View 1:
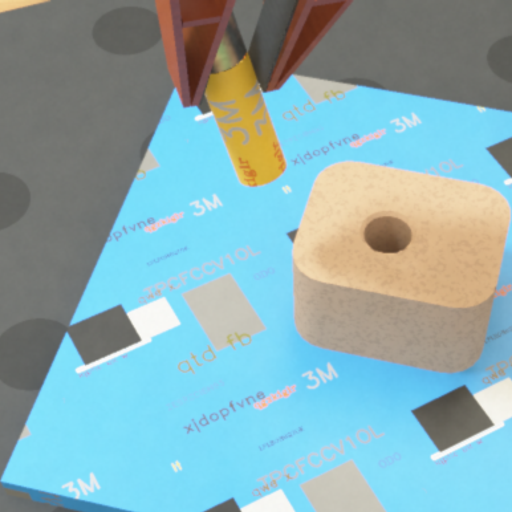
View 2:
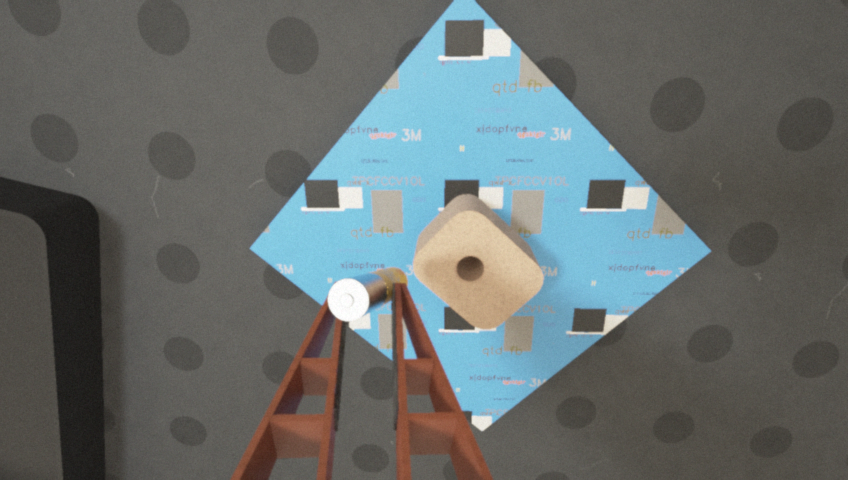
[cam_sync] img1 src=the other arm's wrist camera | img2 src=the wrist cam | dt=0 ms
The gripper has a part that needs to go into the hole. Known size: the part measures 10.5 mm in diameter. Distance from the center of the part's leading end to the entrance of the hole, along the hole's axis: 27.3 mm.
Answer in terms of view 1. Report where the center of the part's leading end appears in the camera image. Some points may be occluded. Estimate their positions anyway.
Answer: x=263, y=172
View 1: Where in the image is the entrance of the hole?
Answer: x=388, y=232
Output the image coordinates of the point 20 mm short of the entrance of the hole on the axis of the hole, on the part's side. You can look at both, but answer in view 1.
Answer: x=392, y=171
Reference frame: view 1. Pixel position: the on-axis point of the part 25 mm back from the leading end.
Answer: x=223, y=65
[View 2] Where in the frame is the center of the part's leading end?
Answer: x=393, y=282
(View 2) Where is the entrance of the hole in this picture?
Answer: x=470, y=269
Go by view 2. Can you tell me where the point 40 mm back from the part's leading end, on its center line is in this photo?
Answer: x=353, y=297
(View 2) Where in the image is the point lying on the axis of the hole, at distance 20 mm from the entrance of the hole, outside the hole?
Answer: x=472, y=292
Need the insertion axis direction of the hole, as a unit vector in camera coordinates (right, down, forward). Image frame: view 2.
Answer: [0.05, -0.35, 0.93]
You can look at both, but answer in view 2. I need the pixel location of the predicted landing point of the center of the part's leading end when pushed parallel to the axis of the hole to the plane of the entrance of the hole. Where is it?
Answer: x=401, y=252
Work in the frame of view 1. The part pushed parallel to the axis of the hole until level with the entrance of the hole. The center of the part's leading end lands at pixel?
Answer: x=267, y=256
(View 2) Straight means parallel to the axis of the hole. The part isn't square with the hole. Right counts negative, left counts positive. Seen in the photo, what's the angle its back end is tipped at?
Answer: 9°
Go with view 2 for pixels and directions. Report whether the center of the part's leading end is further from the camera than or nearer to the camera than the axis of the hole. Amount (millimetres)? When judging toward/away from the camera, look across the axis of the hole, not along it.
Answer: nearer, 5 mm
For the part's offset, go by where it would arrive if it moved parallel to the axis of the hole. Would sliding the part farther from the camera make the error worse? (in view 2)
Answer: No
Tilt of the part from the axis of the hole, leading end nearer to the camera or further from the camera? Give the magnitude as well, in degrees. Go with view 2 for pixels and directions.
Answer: further, 19°
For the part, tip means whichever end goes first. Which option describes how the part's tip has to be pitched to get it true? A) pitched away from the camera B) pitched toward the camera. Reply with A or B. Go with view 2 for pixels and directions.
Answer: B
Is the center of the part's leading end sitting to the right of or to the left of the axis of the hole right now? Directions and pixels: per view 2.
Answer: left
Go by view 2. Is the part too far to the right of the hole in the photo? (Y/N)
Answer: N
